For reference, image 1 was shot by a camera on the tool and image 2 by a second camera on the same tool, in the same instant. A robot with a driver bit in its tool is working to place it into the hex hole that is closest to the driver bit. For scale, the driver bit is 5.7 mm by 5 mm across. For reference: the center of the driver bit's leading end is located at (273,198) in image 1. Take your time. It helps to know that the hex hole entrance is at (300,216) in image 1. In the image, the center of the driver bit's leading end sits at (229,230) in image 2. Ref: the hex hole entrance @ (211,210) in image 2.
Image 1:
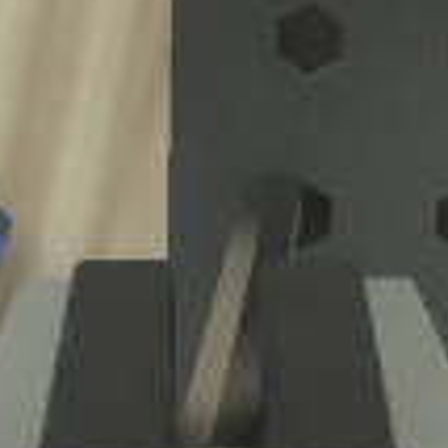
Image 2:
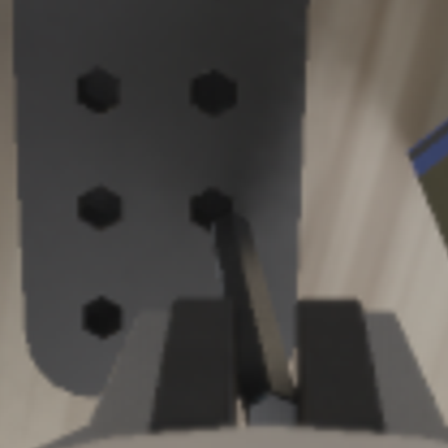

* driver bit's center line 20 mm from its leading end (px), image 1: (254,282)
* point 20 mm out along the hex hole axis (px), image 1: (311,301)
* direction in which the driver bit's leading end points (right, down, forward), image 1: [0.10, -0.42, 0.90]
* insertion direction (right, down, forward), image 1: [0.00, -0.42, 0.91]
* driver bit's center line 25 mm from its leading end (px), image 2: (245,300)
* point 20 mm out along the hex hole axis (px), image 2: (204,261)
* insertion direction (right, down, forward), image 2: [0.00, -0.43, 0.90]
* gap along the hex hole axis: 1.6 mm
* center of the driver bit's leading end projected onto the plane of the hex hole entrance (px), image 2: (230,226)
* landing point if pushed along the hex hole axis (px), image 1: (273,192)
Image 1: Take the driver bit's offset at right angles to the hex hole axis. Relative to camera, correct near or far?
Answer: Far
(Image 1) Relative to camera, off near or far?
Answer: Near
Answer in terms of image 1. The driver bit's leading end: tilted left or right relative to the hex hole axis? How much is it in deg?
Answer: 6 degrees right
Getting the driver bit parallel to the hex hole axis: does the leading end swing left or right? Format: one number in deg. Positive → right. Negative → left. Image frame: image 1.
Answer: -6
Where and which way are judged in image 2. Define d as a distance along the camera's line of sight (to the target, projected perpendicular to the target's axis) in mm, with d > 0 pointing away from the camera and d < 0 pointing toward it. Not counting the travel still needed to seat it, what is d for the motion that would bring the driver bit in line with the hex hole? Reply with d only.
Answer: -1.9
